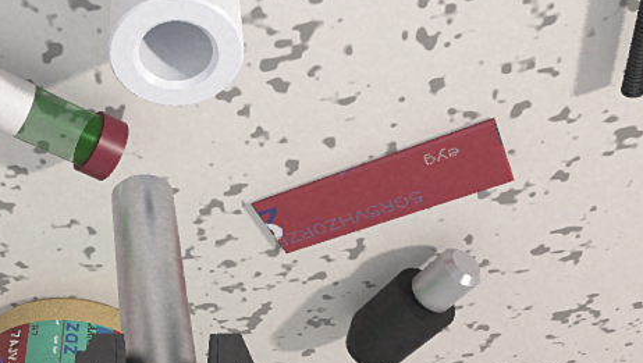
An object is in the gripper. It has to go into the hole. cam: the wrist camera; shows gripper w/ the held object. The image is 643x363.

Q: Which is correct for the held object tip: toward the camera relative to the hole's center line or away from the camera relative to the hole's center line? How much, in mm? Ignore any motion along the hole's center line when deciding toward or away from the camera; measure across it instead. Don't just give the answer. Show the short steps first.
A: Leading end at (141, 191), hole at (175, 55)
Gap along the axis ≈ 6.8 mm
Pushed straight in, it lands at (142, 161)
Its miss has a component of 105.4 px away from the camera
Scale that way ≈ 4.79 px/mm
Offset = 105.4 / 4.79 = 22.0 mm
Final answer: away, 22.0 mm
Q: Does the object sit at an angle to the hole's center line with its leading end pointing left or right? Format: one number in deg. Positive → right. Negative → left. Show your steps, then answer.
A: Leading end at (141, 191)
30 mm back along its center line: (158, 352)
If it were straight, that would be at (137, 351)
The difference has a component of 21.5 px right
At about 7.25 px/mm, that's 21.5 / 7.25 = 3.0 mm
Its back end leans asin(3.0 / 30) = 6° that way, so its leading end points left
Final answer: -6
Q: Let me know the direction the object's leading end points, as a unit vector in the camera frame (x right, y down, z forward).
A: [-0.10, -0.77, 0.63]
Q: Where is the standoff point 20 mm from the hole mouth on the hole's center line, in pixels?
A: (176, 152)
